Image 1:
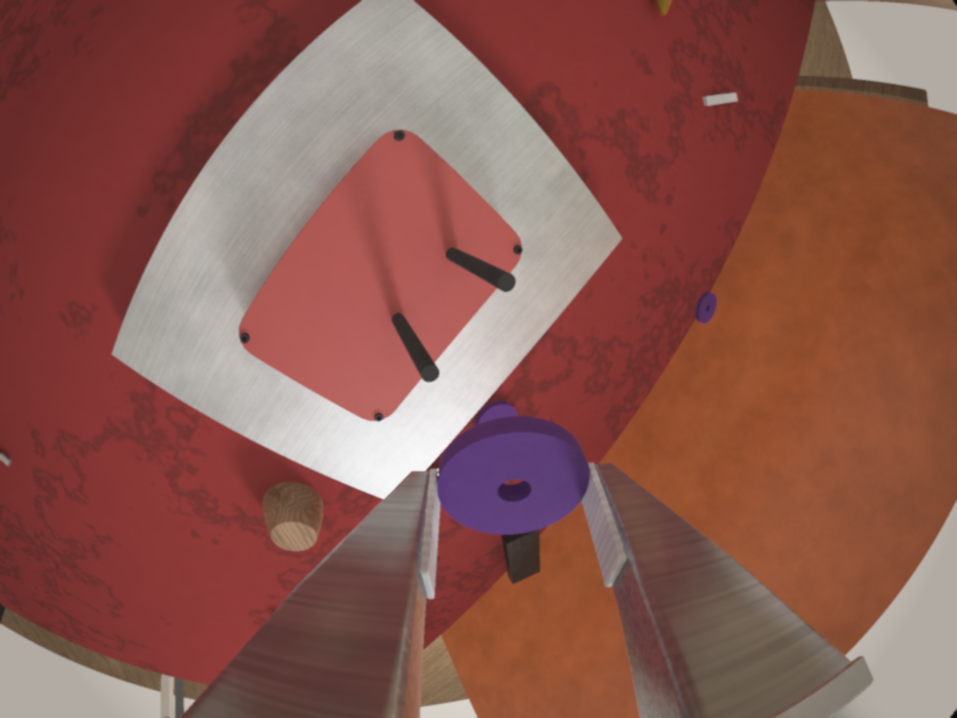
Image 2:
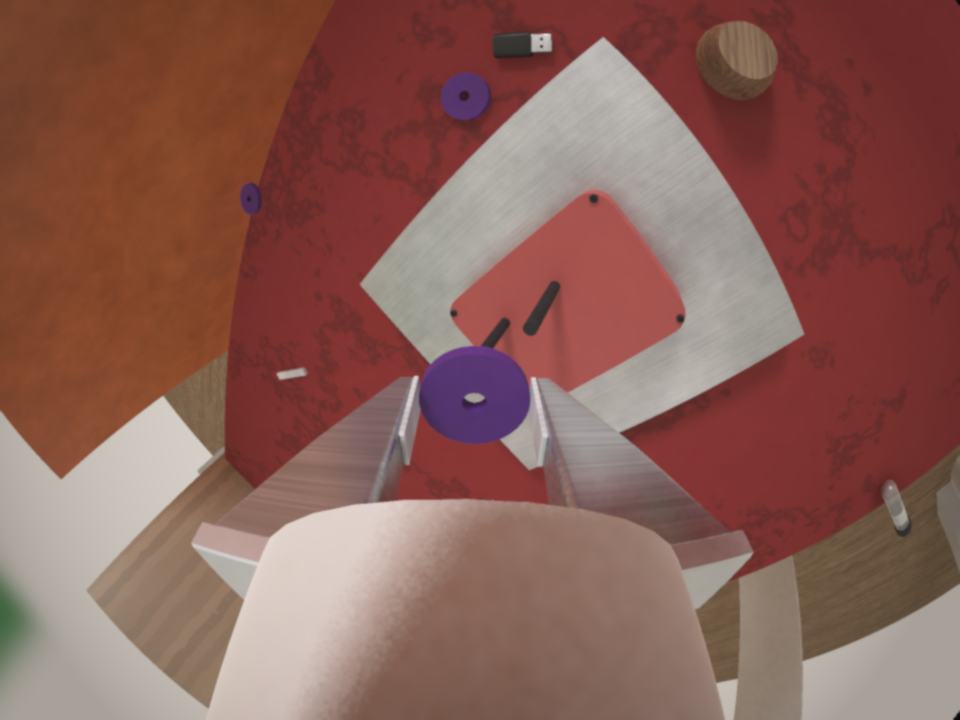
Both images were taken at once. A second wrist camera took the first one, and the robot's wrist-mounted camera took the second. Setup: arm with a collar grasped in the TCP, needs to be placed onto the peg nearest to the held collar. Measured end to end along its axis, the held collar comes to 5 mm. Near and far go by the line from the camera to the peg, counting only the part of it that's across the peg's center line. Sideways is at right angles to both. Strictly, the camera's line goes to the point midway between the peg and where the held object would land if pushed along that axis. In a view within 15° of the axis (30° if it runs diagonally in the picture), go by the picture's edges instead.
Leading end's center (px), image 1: [512, 473]
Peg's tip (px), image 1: [430, 373]
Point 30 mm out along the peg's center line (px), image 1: [462, 426]
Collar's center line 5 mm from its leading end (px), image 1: [514, 490]
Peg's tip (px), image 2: [530, 329]
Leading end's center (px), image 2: [474, 392]
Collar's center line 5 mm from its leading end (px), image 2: [474, 402]
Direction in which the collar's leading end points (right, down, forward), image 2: [0.01, -0.51, 0.86]
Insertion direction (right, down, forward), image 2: [0.37, -0.49, 0.79]
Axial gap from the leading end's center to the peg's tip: 49 mm
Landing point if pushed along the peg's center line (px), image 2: [519, 324]
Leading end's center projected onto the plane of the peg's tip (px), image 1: [443, 374]

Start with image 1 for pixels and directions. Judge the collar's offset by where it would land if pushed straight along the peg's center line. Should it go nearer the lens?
Yes

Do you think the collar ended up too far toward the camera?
No

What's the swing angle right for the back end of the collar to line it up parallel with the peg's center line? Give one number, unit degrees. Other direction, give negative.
+19.5

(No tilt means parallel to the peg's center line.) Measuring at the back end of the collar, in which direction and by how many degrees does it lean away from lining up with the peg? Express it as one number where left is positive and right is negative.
+19.5°

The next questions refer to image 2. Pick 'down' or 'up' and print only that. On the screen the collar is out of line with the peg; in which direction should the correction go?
down

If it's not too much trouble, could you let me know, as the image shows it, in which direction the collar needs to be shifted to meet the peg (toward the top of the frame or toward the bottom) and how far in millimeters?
Toward the bottom of the frame, 1 mm
